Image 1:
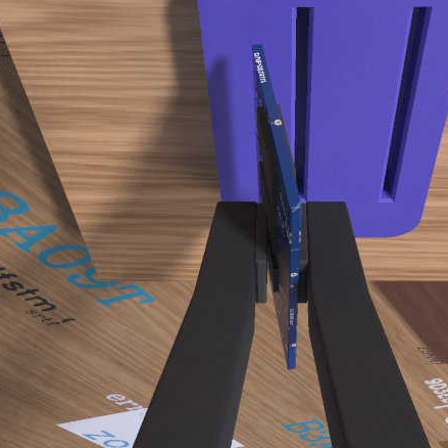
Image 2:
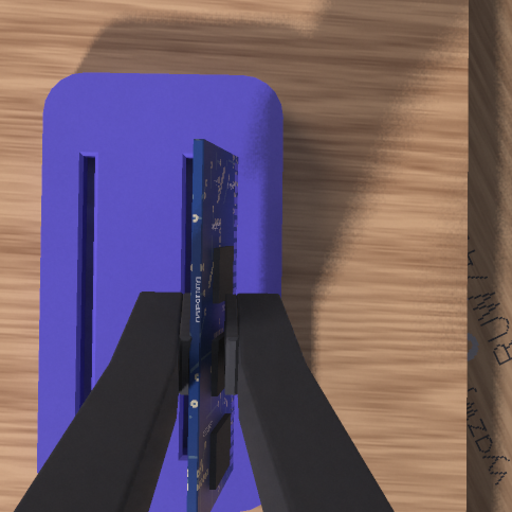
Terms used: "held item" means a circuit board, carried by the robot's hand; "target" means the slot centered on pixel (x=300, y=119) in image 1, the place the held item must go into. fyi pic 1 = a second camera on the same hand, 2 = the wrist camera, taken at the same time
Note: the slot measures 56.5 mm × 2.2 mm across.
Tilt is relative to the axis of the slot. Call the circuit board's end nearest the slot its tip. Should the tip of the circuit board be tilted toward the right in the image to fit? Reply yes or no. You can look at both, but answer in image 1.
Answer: yes
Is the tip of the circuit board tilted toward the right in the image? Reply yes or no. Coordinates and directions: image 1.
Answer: no
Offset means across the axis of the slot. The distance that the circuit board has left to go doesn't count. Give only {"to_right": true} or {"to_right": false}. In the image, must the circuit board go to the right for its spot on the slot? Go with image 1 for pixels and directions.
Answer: {"to_right": true}
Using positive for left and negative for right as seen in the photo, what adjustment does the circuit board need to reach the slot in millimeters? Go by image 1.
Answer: -7.7 mm
